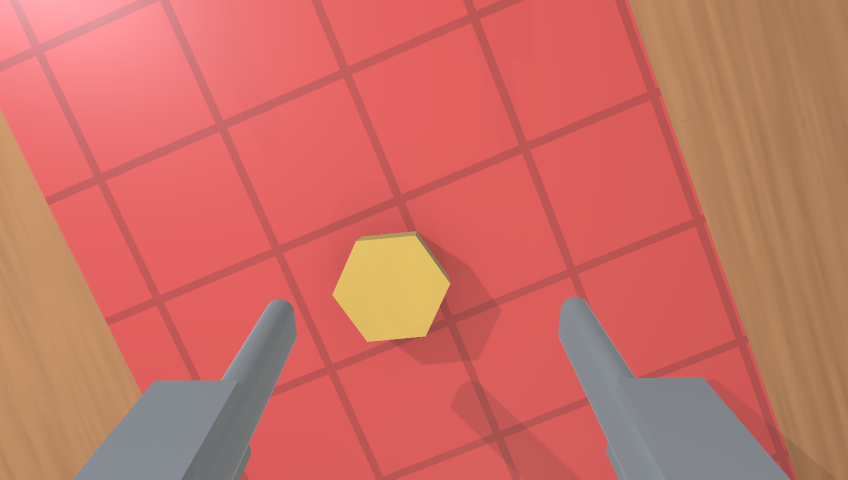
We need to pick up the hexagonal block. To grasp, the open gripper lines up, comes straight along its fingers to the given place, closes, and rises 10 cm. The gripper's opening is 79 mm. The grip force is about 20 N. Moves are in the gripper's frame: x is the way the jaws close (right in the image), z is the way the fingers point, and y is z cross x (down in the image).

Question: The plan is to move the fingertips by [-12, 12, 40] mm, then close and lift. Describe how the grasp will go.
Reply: It's held firmly, and lifts cleanly.

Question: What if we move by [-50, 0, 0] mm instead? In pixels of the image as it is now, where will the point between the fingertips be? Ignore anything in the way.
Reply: [259, 322]

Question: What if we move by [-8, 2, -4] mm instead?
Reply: [400, 337]

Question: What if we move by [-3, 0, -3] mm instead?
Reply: [416, 327]

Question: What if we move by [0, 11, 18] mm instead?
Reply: [427, 322]

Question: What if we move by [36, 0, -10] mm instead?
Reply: [556, 340]

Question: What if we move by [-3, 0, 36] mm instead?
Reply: [419, 271]

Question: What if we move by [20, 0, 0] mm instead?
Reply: [493, 321]
